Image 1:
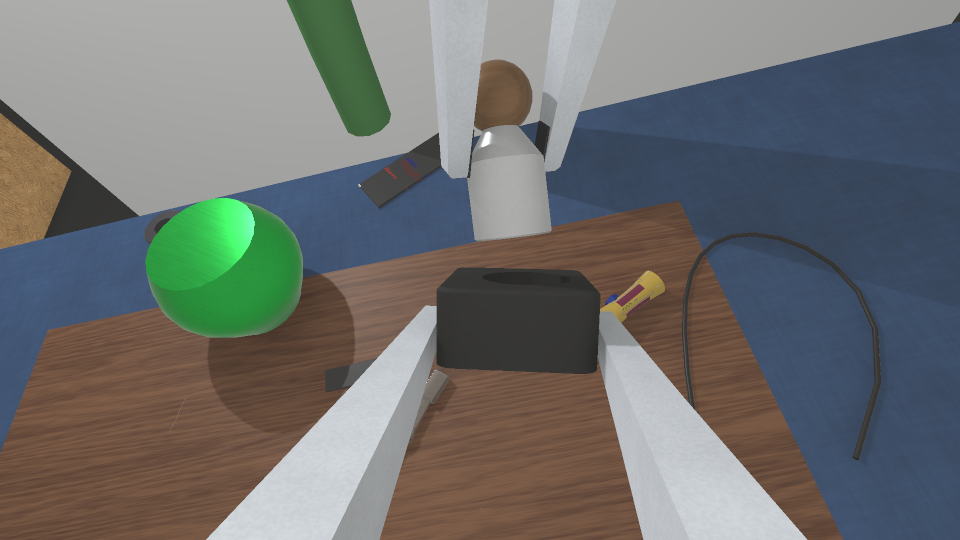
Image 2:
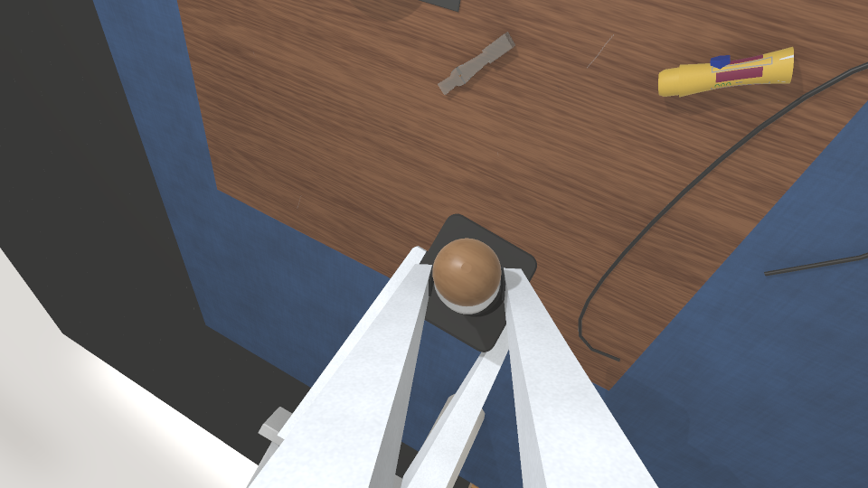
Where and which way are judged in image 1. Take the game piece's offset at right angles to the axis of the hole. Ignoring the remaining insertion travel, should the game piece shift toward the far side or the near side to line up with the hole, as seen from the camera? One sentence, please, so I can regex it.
It should shift toward the far side.
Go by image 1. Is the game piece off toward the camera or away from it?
toward
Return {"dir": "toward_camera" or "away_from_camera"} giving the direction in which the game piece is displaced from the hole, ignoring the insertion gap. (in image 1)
{"dir": "toward_camera"}
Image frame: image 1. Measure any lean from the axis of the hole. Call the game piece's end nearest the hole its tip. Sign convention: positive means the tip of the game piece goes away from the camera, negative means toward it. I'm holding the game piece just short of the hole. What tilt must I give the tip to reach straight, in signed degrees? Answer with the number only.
1.5
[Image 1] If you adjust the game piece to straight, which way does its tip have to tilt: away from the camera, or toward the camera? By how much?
Away from the camera, 1.5 degrees
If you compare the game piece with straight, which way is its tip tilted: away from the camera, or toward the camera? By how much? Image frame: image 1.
Toward the camera, 1.5 degrees
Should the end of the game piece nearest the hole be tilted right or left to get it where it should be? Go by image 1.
left
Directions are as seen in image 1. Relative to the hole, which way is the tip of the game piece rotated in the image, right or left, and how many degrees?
Right, 8.1 degrees
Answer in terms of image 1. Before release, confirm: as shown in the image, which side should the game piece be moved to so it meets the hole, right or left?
Right
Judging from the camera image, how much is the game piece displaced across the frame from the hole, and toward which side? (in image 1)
4.5 mm toward the left
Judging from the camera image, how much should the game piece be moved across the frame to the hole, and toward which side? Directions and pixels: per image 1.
4.5 mm toward the right
